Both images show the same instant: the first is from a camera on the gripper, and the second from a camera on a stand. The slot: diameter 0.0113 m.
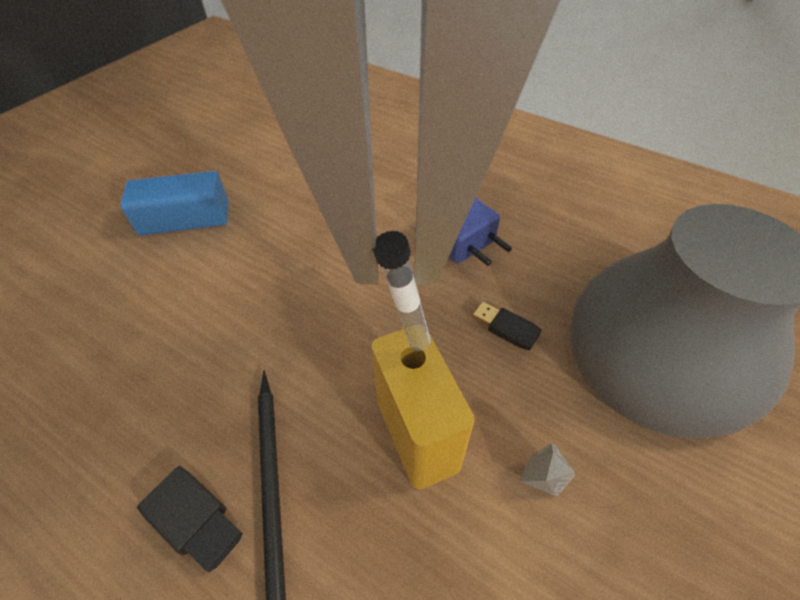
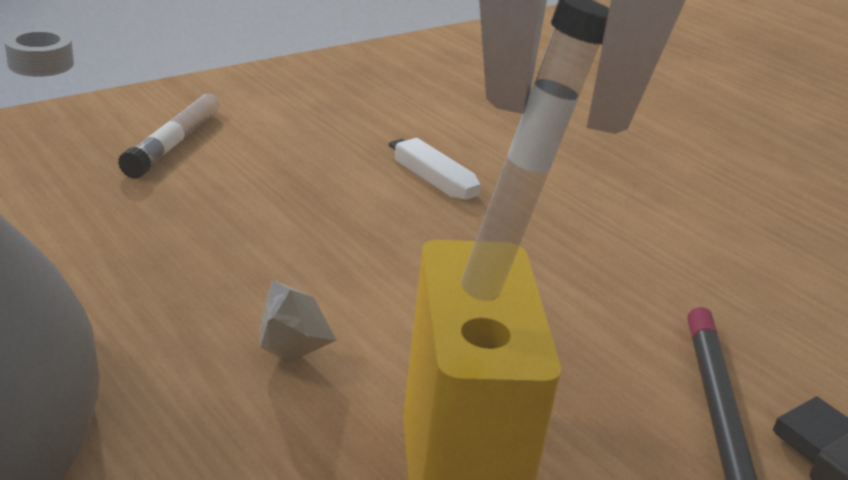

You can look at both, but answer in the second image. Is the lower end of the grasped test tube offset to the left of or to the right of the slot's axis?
left

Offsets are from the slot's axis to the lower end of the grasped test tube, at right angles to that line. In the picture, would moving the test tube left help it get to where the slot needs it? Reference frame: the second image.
No

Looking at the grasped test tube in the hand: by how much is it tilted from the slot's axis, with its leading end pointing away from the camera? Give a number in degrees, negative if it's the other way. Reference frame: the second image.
-4

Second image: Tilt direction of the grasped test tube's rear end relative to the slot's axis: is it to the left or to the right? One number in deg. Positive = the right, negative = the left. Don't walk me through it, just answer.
10
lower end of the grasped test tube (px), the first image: (420, 342)
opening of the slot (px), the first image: (413, 357)
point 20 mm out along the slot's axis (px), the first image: (413, 331)
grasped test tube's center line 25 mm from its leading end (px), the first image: (410, 311)
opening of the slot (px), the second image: (485, 332)
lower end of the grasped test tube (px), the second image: (479, 289)
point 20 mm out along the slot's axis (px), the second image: (498, 258)
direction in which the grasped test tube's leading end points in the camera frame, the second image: [-0.28, 0.83, 0.48]
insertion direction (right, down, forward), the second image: [-0.10, 0.84, 0.53]
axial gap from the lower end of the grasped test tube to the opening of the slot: 11 mm
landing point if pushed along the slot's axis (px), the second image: (473, 331)
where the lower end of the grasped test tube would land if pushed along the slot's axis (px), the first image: (419, 356)
